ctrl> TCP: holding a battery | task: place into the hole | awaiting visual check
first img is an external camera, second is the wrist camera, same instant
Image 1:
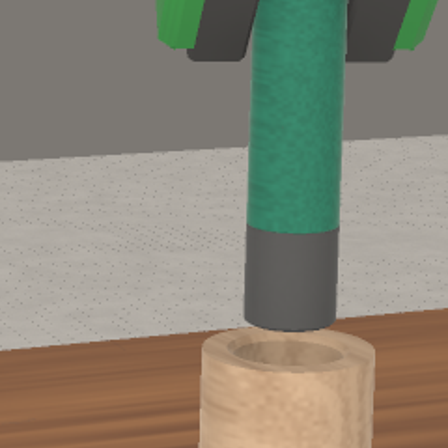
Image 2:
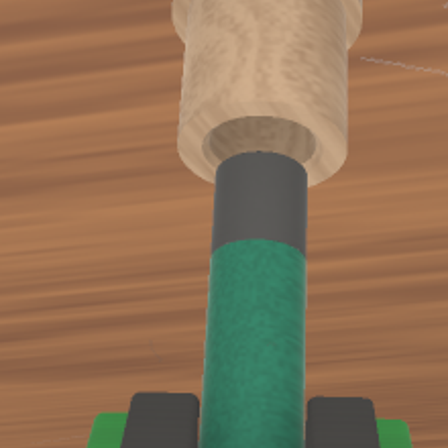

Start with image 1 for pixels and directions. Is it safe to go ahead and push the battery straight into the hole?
Yes. It's lined up and straight, so push it straight in.
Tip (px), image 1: (289, 321)
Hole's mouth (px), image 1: (288, 348)
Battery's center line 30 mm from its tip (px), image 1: (298, 59)
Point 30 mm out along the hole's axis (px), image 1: (297, 87)
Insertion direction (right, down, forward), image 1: [-0.04, 0.99, 0.16]
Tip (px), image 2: (261, 173)
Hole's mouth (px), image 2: (262, 150)
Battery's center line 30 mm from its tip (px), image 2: (252, 426)
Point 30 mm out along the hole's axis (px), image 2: (253, 396)
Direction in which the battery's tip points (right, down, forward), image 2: [0.00, -0.84, 0.54]
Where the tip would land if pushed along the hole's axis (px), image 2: (262, 150)
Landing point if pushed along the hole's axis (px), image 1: (288, 348)

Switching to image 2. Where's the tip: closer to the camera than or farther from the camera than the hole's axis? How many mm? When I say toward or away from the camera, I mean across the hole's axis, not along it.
0.0 mm
